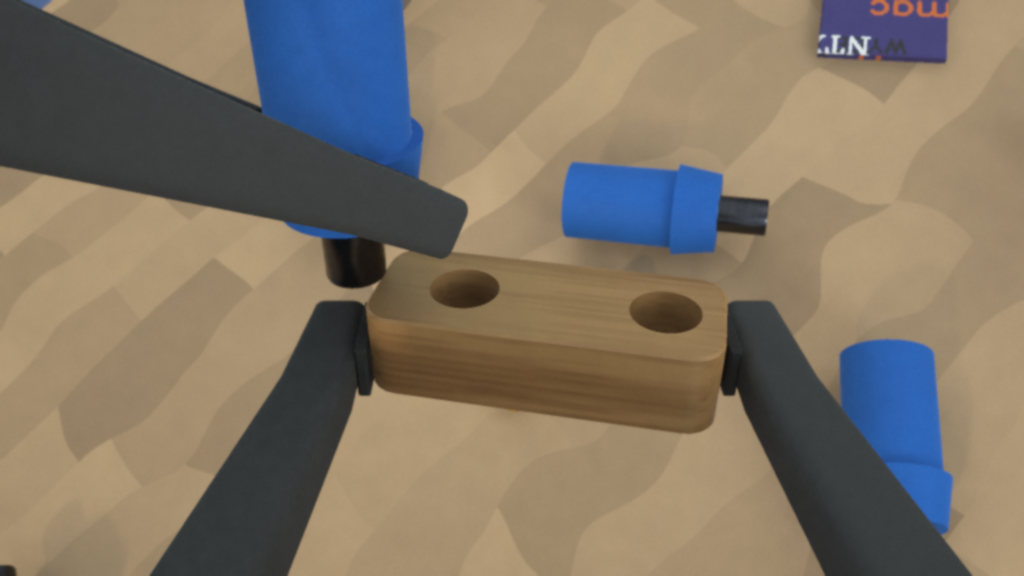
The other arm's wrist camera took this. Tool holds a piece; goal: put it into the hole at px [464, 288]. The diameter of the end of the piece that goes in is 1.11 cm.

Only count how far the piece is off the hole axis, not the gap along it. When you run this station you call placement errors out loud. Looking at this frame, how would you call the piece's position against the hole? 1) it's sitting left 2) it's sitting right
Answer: 1

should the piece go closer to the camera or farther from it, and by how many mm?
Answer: closer to the camera, 7.7 mm

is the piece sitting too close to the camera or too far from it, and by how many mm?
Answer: too far from the camera, 7.7 mm

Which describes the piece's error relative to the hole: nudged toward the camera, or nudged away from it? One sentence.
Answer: It's nudged away from the camera.
